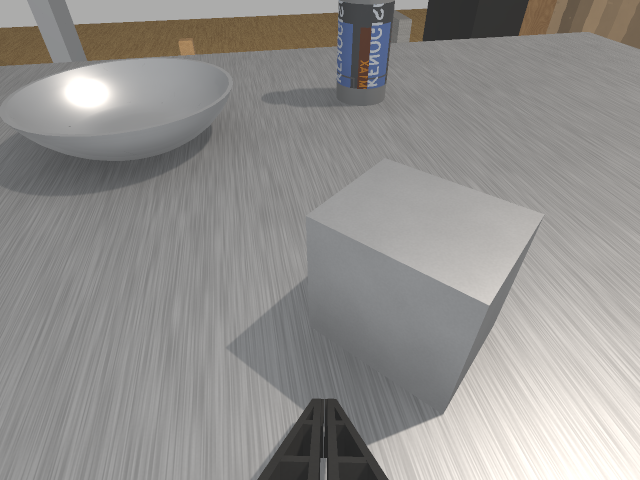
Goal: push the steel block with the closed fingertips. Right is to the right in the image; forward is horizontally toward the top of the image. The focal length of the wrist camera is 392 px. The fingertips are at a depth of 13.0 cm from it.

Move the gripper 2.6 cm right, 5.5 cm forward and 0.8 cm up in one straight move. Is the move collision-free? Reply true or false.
false

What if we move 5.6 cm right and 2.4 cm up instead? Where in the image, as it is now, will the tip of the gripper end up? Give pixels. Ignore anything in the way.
[517, 374]

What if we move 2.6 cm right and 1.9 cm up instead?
[411, 382]
